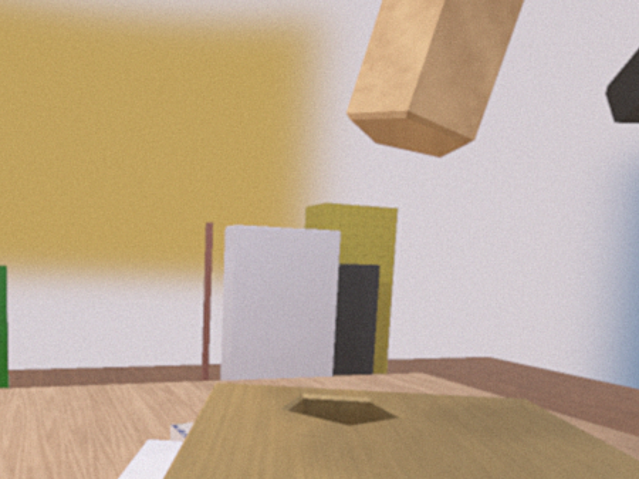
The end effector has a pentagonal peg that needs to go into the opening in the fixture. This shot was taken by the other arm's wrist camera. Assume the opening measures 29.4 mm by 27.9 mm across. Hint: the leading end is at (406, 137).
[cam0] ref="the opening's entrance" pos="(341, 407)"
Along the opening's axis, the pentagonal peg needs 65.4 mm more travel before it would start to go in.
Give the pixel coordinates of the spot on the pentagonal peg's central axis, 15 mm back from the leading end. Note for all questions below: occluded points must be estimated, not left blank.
(429, 70)
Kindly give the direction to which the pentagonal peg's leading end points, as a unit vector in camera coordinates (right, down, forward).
[-0.29, 0.95, 0.13]
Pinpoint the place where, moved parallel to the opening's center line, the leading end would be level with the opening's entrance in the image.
(387, 420)
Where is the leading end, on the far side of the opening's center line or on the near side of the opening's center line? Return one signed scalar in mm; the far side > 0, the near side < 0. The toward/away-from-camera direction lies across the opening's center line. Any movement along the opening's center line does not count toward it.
-8.3
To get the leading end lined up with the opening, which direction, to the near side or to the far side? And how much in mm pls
8.3 mm to the far side
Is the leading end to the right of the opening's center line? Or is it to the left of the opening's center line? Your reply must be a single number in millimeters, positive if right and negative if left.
11.1
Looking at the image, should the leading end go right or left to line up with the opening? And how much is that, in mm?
11.1 mm left
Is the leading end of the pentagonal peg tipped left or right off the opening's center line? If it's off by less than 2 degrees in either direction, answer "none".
Left
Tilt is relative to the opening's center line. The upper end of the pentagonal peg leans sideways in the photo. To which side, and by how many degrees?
Right, 15°
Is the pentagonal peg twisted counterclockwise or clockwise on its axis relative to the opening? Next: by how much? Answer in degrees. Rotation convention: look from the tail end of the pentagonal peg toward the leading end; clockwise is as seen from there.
14 degrees clockwise
